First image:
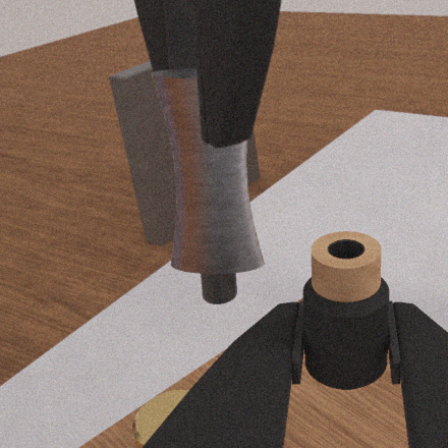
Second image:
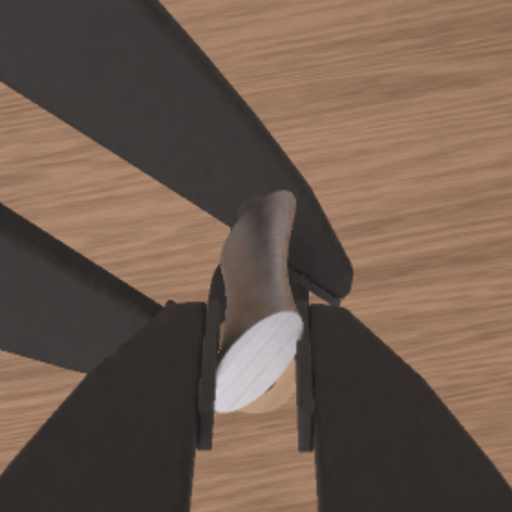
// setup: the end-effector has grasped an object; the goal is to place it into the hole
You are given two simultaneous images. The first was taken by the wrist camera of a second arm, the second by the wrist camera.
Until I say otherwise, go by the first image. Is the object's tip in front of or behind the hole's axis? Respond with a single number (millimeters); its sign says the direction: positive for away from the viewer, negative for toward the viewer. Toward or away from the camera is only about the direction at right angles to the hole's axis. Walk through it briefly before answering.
The first image: leading end at [220, 295], hole at [346, 248]
The second image: leading end at [258, 214], hole at [253, 374]
Let g be the gap along the axis, d the offset away from the first image's camera, and s the offset to the right in the first image
s ≈ -19.2 mm
In the first image it looks -6.5 mm out along the axis: 0.85 g + 0.52 d + 0.06 s = -6.5
In the second image it looks -0.8 mm across the axis (right is positive): 0.89 d - 0.46 s = -0.8
Solving: g = 0.3 mm, d = -10.8 mm
Answer: -10.8

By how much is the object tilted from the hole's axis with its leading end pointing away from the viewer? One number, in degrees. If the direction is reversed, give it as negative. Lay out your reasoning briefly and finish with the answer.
If it were straight, the object would be seen about 55° from end-on
It's seen about 57° from end-on
Its tail end leans 57 - 55 = 2° away from the viewer, so its leading end points toward the viewer
Answer: -2

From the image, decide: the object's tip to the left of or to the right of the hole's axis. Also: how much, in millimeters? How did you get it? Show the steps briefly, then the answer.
Leading end at [220, 295], hole at [346, 248]
Gap along the axis ≈ 0.2 mm
Pushed straight in, it lands at [220, 296]
Its miss has a component of 127.4 px to the left
Scale that way ≈ 6.62 px/mm
Offset = 127.4 / 6.62 = 19.2 mm
Answer: left, 19.2 mm

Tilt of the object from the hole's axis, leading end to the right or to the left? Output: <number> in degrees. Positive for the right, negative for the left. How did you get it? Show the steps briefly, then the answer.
Leading end at [220, 295]
20 mm back along its center line: [210, 164]
If it were straight, that would be at [208, 166]
The difference has a component of 1.2 px to the right
At about 7.74 px/mm, that's 1.2 / 7.74 = 0.2 mm
Its tail end leans asin(0.2 / 20) = 1° that way, so its leading end points to the left
Answer: -1
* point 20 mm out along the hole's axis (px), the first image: [346, 133]
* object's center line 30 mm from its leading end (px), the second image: [255, 349]
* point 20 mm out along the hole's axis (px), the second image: [246, 473]
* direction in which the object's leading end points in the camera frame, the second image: [0.01, -0.26, 0.97]
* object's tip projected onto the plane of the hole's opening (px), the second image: [258, 213]

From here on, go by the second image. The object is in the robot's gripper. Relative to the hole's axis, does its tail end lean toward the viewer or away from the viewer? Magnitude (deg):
away, 1°

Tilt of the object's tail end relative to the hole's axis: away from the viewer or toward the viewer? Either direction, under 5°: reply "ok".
ok
